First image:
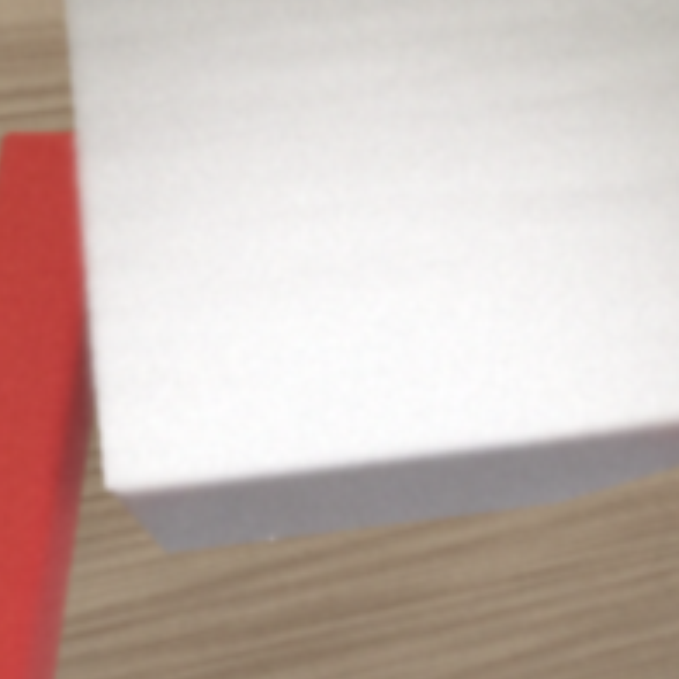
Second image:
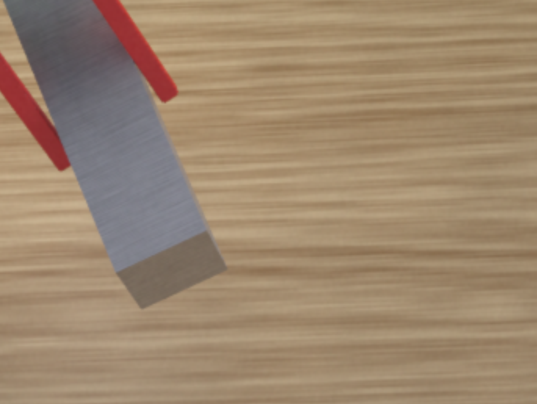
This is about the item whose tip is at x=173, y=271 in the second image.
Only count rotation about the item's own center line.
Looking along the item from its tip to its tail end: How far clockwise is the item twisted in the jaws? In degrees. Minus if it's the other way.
+7

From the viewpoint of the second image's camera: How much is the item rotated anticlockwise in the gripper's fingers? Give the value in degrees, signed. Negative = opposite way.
-7

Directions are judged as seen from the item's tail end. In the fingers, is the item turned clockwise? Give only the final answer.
no

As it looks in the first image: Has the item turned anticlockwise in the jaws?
yes
